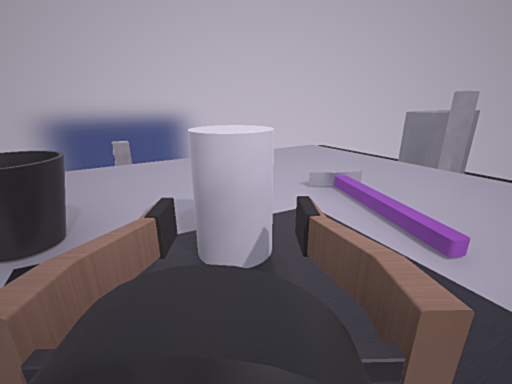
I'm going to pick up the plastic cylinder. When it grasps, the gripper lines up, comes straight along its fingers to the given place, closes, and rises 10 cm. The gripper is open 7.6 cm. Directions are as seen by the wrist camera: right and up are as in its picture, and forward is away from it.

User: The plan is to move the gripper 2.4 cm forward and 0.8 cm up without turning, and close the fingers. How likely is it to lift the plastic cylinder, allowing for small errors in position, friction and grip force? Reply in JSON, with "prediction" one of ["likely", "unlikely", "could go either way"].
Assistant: {"prediction": "unlikely"}
